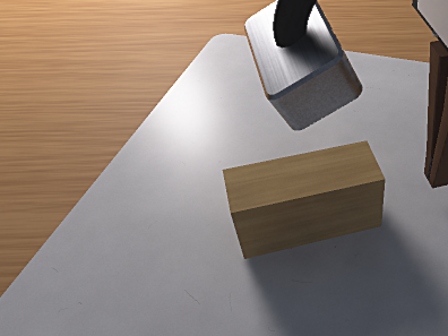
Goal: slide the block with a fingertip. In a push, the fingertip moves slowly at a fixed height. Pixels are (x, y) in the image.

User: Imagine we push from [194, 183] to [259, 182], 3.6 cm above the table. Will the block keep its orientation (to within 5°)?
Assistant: Yes
